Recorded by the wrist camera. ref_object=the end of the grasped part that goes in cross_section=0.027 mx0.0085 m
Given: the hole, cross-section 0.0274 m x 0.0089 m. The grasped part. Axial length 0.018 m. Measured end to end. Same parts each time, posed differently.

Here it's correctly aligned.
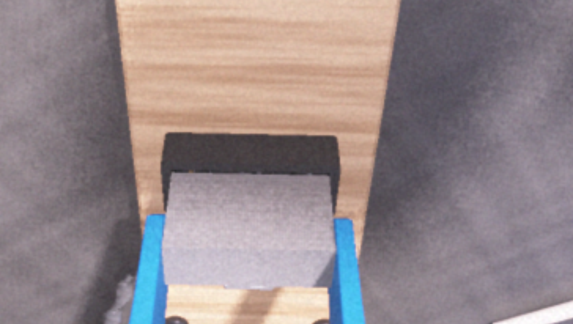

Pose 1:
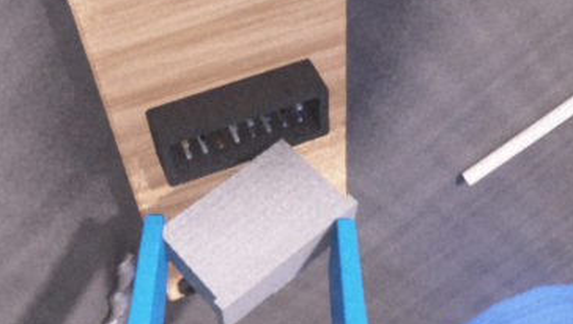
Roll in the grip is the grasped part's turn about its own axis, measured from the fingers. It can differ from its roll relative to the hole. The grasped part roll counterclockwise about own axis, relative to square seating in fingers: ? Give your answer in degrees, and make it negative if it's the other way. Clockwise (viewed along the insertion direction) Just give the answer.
+2

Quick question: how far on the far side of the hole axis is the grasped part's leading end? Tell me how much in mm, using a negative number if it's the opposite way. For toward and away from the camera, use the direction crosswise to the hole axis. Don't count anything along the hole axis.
+2.2

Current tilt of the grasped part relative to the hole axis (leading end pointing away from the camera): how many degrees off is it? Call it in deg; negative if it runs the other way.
-13

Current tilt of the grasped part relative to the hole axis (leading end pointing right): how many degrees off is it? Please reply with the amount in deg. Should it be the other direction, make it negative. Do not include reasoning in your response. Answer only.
-18

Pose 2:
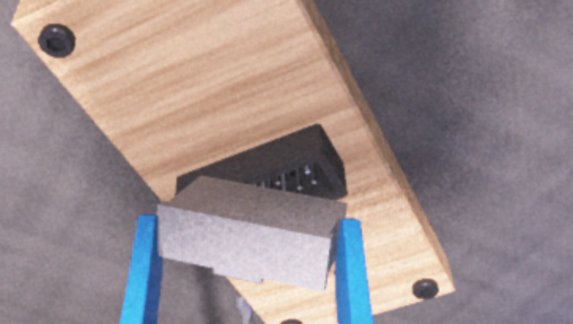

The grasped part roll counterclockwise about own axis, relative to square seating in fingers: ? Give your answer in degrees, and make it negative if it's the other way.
-4

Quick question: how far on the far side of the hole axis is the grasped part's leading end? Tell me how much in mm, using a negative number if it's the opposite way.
-3.8

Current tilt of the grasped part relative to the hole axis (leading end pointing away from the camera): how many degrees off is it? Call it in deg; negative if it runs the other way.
+27

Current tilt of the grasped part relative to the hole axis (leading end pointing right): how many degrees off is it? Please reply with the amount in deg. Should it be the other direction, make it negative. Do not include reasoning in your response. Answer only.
+17

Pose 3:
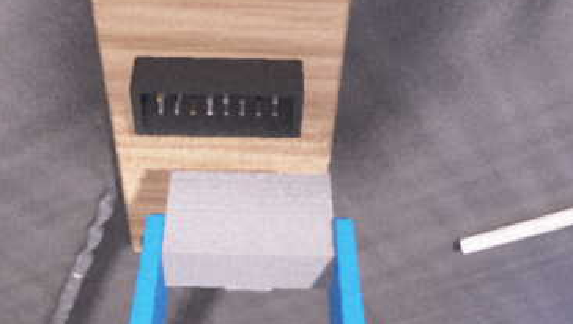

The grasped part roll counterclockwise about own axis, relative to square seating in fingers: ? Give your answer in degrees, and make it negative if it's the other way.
0

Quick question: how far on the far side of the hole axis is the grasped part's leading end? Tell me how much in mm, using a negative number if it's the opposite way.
+4.6

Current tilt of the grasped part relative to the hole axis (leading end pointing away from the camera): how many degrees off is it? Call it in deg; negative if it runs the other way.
+1

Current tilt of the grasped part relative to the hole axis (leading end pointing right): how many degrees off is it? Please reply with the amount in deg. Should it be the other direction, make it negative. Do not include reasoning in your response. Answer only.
0
